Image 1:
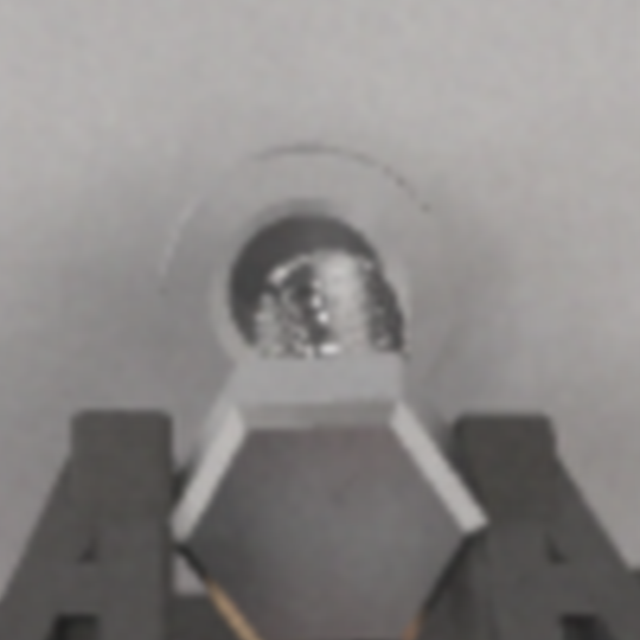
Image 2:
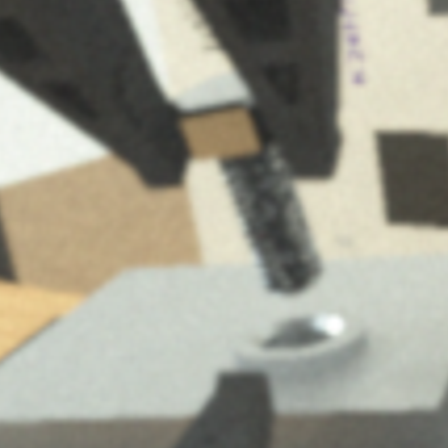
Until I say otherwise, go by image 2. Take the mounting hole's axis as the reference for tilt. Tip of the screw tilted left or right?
Right

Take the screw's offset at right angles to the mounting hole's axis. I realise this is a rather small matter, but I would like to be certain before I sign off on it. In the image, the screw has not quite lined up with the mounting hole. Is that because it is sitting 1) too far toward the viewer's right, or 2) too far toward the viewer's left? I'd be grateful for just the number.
1

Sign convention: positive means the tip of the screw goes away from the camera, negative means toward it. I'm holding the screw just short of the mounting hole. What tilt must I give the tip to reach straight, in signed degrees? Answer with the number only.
-7
